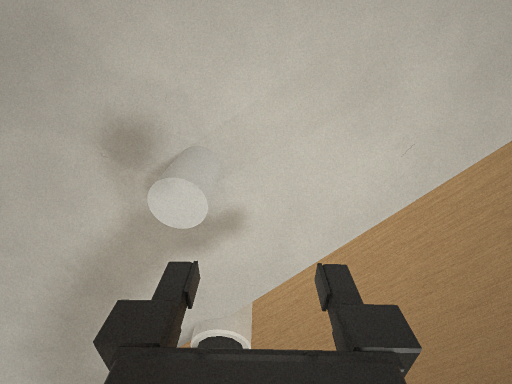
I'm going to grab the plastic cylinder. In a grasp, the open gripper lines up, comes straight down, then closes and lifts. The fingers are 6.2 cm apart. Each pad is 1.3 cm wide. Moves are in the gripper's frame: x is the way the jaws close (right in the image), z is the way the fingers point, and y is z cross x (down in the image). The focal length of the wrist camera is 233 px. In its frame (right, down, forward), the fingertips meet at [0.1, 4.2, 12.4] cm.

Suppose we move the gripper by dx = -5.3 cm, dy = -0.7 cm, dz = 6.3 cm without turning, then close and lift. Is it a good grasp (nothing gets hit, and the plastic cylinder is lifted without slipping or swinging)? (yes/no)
yes

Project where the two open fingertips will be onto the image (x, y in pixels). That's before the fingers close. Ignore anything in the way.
[147, 196] and [229, 197]

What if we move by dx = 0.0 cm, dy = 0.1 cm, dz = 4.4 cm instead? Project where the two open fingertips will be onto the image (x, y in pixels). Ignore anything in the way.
[213, 221] and [302, 223]

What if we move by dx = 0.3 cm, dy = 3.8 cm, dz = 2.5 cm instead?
[217, 281] and [305, 282]

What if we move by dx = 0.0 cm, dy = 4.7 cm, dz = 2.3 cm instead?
[214, 291] and [300, 292]

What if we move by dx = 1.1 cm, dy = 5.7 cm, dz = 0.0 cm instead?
[226, 331] and [321, 333]

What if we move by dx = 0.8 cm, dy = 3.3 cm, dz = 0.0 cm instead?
[217, 308] and [321, 310]

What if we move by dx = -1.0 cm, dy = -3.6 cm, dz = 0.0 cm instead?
[168, 212] and [303, 214]

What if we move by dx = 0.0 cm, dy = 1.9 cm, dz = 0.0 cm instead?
[202, 292] and [311, 294]

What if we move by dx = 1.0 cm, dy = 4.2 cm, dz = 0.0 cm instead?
[223, 318] and [323, 320]
